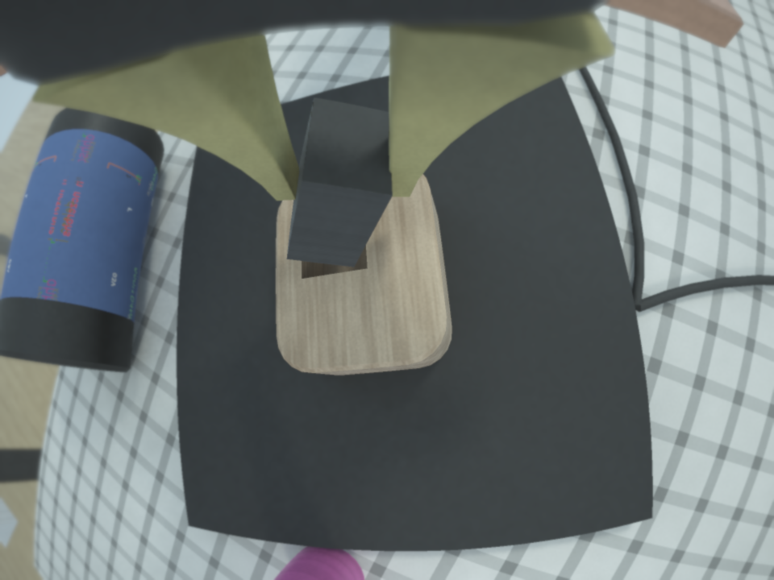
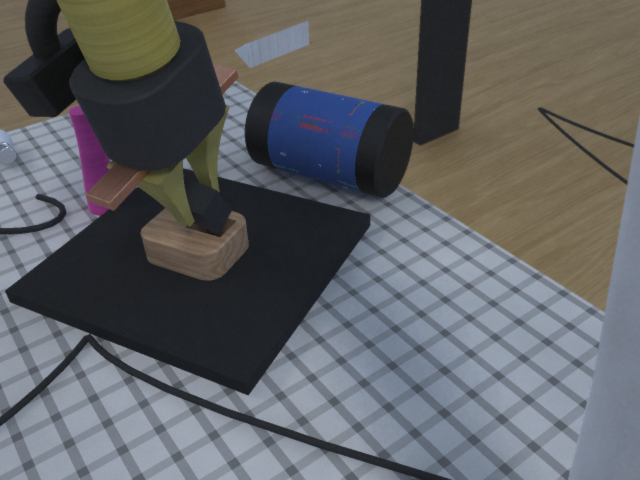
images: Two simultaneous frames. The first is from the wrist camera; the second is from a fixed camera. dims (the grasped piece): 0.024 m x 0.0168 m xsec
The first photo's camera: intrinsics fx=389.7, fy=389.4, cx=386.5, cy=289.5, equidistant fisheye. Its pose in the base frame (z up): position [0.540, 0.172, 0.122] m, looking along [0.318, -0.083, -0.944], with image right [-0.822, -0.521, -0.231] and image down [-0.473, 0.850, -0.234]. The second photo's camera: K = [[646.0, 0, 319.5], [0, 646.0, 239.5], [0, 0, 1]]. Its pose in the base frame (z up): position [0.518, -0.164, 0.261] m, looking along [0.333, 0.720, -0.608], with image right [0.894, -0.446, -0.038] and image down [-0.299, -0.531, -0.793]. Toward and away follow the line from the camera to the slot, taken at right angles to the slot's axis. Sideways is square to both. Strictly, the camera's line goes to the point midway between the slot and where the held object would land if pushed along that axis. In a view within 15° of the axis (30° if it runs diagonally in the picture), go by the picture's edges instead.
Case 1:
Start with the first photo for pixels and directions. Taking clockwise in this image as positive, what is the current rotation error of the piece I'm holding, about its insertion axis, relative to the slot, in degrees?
+4°
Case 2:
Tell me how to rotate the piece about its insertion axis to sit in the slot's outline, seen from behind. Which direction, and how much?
Counterclockwise, 4 degrees
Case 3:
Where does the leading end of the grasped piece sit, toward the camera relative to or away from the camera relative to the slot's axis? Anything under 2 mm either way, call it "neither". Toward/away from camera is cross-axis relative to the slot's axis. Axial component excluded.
neither
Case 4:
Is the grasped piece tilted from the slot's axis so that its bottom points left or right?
left
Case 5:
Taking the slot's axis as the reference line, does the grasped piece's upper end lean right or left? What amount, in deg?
right, 30 degrees
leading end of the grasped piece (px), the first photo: x=323, y=222
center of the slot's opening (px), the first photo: x=331, y=229
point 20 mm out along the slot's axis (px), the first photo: x=301, y=197
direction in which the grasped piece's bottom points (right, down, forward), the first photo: [-0.31, 0.39, 0.87]
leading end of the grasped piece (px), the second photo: x=208, y=215
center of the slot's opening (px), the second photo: x=211, y=224
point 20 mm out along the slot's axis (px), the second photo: x=206, y=196
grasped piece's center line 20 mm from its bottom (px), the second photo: x=198, y=202
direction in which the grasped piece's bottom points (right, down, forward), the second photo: [0.15, 0.34, 0.93]
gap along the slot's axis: 6.4 mm
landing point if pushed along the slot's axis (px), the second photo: x=210, y=223
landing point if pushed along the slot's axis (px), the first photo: x=332, y=231
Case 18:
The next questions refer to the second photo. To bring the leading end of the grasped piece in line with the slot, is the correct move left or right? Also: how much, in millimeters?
right, 0.5 mm
